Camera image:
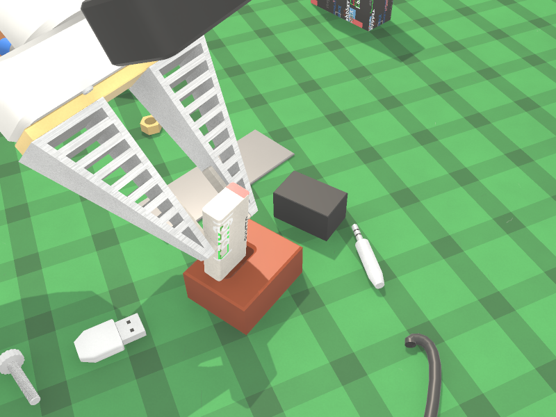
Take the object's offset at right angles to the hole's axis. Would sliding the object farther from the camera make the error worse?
No
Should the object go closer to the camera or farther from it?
Farther
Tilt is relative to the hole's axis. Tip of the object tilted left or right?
Left
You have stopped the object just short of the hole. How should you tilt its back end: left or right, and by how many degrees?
Left, 4°
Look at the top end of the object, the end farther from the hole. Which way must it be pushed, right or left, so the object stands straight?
Left
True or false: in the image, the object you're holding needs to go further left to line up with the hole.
False
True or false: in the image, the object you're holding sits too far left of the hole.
True
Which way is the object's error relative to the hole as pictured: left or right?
Left
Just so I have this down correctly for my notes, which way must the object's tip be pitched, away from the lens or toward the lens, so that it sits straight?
Toward
